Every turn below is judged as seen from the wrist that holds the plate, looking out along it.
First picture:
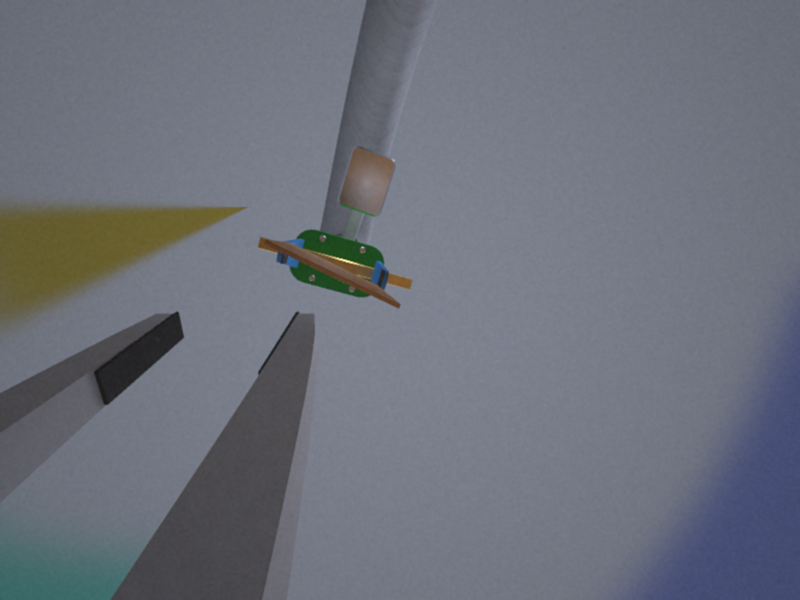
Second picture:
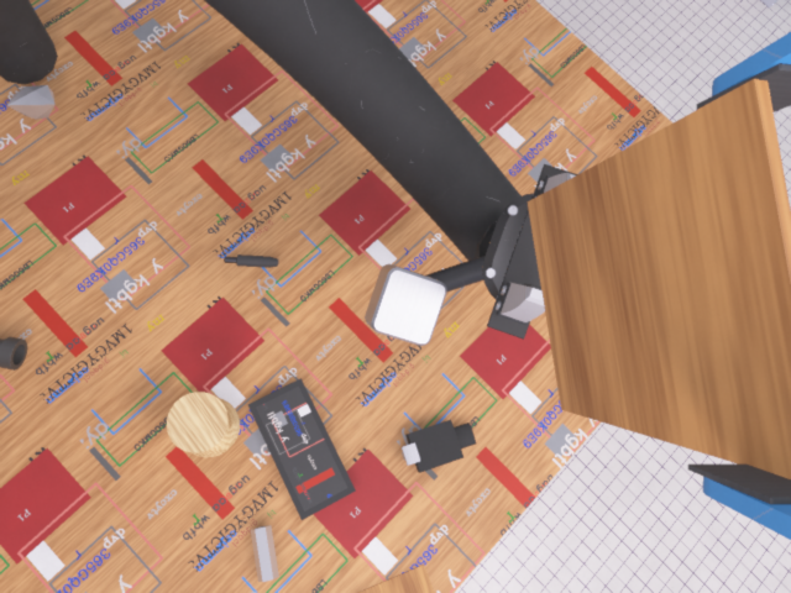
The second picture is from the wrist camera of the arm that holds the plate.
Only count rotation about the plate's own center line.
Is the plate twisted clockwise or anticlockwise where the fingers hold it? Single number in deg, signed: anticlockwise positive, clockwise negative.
11
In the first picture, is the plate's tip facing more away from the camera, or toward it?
toward
